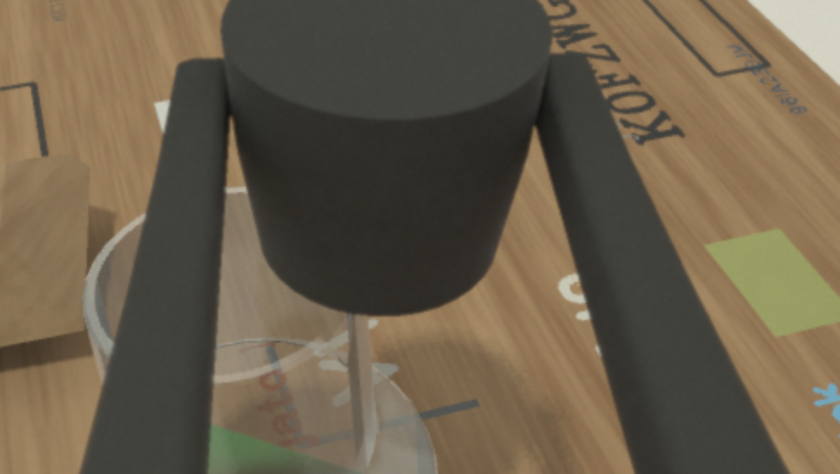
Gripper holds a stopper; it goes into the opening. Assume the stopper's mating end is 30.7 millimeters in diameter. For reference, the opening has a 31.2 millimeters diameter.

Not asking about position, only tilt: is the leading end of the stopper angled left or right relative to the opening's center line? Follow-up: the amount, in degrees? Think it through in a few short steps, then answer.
Leading end at (377, 230)
20 mm back along its center line: (382, 83)
If it were straight, that would be at (368, 84)
The difference has a component of 14.9 px right
At about 9.78 px/mm, that's 14.9 / 9.78 = 1.5 mm
Its rear end leans asin(1.5 / 20) = 4° that way, so its leading end points left
So: Left, 4 degrees

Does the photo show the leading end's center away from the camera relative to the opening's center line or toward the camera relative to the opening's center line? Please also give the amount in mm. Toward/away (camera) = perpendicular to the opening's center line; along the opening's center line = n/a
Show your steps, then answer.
Leading end at (377, 230), opening at (223, 276)
Gap along the axis ≈ 10.1 mm
Pushed straight in, it lands at (381, 295)
Its miss has a component of 38.3 px toward the camera
Scale that way ≈ 5.97 px/mm
Offset = 38.3 / 5.97 = 6.4 mm
So: Toward, 6.4 mm
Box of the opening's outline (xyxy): [94, 192, 352, 375]
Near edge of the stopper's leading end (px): (395, 316)
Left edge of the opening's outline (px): (94, 291)
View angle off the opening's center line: 47 degrees
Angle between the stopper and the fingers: 90 degrees
